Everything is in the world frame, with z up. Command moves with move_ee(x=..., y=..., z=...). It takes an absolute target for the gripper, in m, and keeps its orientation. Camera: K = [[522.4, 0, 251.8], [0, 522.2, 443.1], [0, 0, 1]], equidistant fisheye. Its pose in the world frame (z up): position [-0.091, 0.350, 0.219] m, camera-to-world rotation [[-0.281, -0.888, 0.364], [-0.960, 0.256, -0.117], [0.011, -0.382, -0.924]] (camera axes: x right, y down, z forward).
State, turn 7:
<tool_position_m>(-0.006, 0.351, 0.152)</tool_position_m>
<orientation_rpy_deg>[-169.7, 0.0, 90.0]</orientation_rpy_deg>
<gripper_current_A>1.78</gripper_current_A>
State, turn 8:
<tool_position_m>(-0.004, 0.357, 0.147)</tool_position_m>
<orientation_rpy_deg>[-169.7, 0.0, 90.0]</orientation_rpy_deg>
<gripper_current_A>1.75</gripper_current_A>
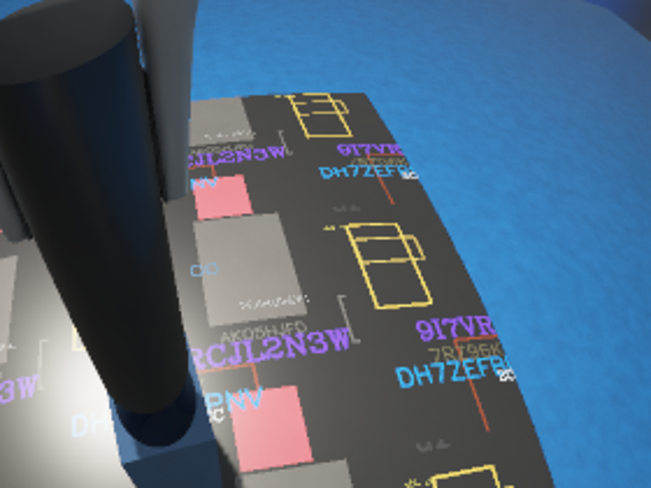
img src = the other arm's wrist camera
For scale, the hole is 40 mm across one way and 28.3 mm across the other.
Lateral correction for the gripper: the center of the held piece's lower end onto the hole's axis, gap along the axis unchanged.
move_ee(x=-0.004, y=0.357, z=0.147)

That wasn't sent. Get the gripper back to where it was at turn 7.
move_ee(x=-0.006, y=0.351, z=0.152)

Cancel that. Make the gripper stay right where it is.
move_ee(x=-0.004, y=0.357, z=0.147)
